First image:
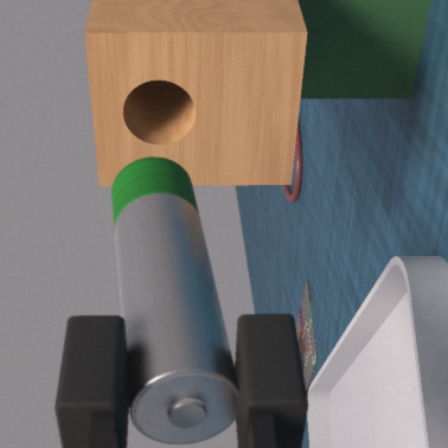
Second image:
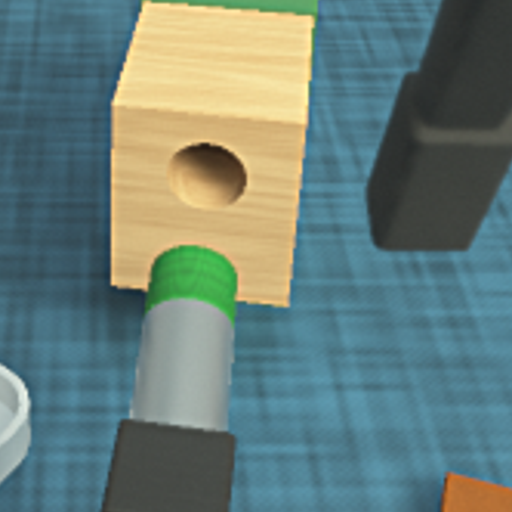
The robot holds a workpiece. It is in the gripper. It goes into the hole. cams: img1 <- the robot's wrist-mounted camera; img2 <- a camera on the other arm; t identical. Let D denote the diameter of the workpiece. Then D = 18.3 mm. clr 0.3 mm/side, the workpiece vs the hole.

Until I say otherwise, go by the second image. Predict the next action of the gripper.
Swing the workpiece's rear end 3° left and 6° closer to the camera, pivoting on its leading end. Shift the workpiece 1 mm left and 1 mm farther from the camera. Then slide it straight in.
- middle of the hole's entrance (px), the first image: [159, 113]
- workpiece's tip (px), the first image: [152, 191]
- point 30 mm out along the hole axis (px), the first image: [157, 178]
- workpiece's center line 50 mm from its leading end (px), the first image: [176, 345]
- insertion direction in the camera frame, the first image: [-0.02, -0.68, 0.74]
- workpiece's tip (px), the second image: [193, 275]
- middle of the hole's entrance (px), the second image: [206, 176]
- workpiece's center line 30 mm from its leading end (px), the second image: [181, 392]
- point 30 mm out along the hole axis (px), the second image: [192, 259]
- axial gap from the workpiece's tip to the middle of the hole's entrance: 36 mm
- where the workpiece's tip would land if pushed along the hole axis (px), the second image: [210, 173]
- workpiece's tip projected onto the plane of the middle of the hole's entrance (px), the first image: [155, 110]
